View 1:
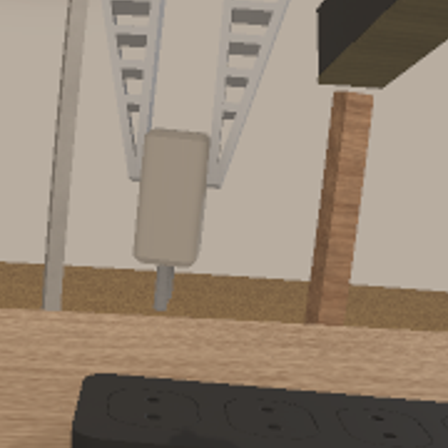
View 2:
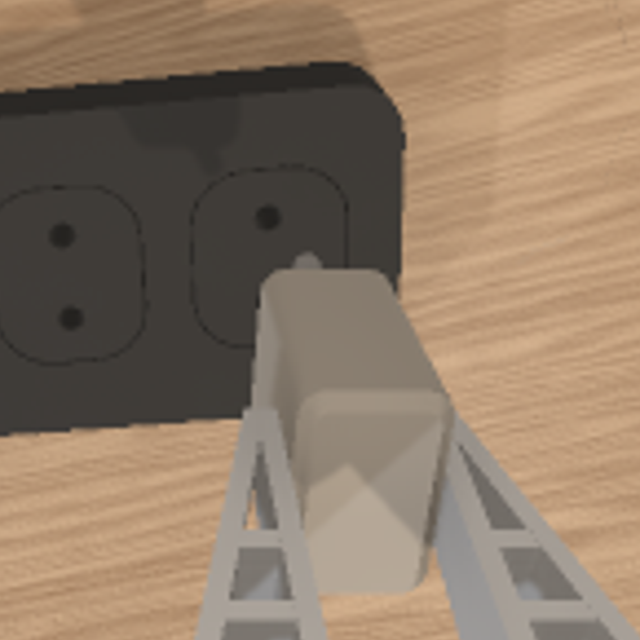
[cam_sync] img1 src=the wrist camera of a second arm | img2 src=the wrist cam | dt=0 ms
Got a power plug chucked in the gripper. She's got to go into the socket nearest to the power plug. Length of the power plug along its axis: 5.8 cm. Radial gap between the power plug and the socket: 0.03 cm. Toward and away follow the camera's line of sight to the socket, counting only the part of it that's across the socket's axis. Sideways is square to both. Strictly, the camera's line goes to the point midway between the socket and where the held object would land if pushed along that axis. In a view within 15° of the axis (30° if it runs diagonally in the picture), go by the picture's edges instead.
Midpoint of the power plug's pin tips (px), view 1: x=162, y=303
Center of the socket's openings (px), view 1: x=153, y=407
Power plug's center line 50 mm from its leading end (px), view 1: x=177, y=154
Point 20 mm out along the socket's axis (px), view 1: x=158, y=353
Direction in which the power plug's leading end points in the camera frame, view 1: [-0.11, 0.96, 0.25]
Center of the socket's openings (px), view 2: x=269, y=260
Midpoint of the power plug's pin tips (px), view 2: x=300, y=314
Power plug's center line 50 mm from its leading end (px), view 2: x=356, y=473
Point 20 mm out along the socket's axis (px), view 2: x=283, y=302
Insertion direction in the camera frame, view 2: [0.02, -0.47, 0.88]
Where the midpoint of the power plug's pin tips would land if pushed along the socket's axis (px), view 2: x=271, y=231
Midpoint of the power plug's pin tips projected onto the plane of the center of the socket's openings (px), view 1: x=151, y=413
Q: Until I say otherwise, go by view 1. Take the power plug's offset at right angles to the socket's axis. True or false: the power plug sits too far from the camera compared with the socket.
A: False
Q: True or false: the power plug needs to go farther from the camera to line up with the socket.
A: True
